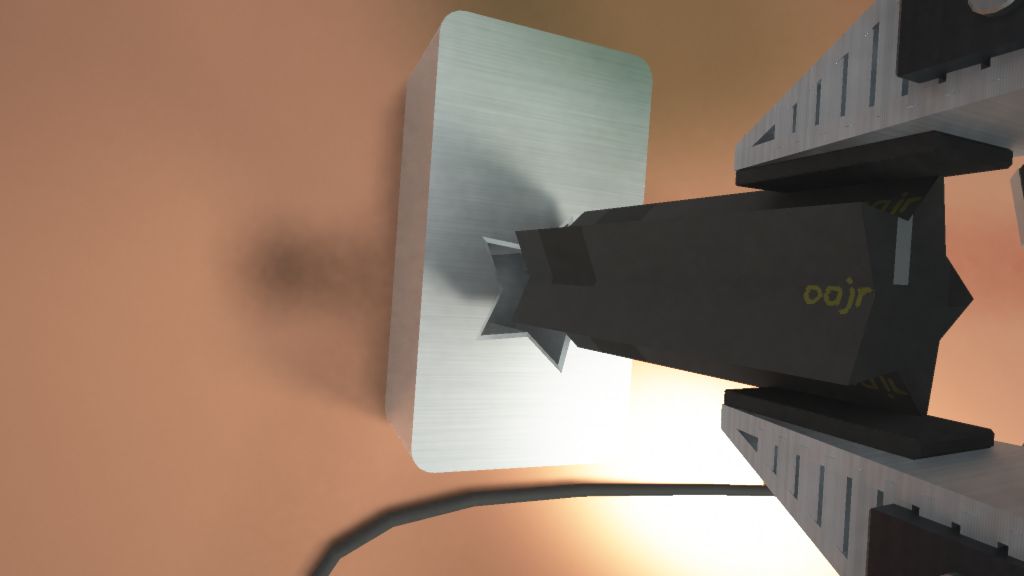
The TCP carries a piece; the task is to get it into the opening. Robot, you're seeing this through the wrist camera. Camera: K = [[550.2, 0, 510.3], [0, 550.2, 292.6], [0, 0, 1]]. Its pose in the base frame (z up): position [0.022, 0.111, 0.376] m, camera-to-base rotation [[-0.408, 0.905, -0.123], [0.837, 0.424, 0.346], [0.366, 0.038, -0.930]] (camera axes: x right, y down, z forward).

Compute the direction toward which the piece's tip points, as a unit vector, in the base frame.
[0.06, -0.16, -0.99]
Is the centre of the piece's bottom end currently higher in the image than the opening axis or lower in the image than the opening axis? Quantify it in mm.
4 mm higher
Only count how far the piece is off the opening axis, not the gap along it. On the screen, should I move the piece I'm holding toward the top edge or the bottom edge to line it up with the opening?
bottom
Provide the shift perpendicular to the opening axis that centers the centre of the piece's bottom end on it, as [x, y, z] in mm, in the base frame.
[4.1, -0.6, 0.0]
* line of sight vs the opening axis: 25.0 deg
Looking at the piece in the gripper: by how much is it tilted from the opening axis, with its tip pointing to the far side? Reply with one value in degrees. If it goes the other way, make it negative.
-9.5
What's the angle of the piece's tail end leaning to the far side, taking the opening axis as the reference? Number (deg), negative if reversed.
9.5
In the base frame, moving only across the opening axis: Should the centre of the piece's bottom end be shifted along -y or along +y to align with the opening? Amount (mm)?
1 mm -y
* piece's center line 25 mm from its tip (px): (640, 282)
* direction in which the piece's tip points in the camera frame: [-0.51, -0.05, 0.86]
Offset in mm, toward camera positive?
-2 mm
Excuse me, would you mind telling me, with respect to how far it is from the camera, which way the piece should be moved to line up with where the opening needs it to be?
Nearer the camera
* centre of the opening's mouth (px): (543, 293)
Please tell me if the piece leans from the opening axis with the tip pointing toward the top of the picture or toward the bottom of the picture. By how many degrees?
0.3 deg up
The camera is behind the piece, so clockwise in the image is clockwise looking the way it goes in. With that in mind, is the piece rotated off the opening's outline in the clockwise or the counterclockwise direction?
It's rotated off in the counterclockwise direction.
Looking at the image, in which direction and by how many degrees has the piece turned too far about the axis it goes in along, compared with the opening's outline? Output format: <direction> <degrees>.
counterclockwise 1.7
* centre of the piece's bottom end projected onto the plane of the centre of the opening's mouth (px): (552, 278)
